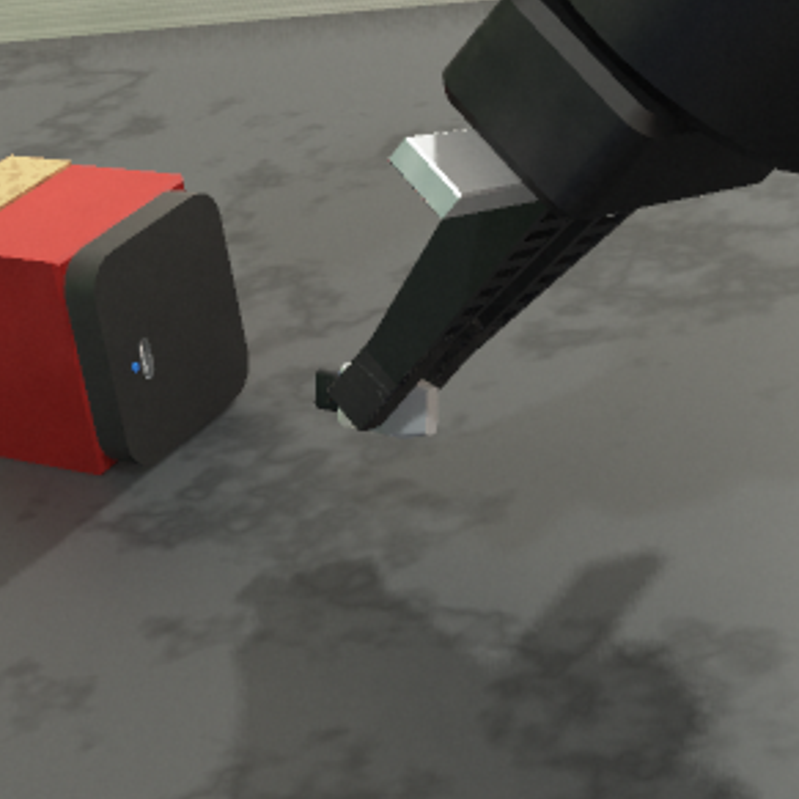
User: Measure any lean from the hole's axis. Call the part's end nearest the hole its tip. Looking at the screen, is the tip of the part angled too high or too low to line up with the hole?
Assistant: Too high
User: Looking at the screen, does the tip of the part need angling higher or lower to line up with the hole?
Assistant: Lower
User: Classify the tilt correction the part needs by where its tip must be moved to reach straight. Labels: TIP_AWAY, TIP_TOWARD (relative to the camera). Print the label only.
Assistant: TIP_TOWARD
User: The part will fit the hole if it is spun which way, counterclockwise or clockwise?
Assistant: counterclockwise
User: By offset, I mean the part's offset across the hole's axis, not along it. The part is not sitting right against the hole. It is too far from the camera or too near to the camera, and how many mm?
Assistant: Too near to the camera, by 3.6 mm.
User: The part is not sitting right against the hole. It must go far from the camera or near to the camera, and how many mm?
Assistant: Far from the camera, by 3.6 mm.
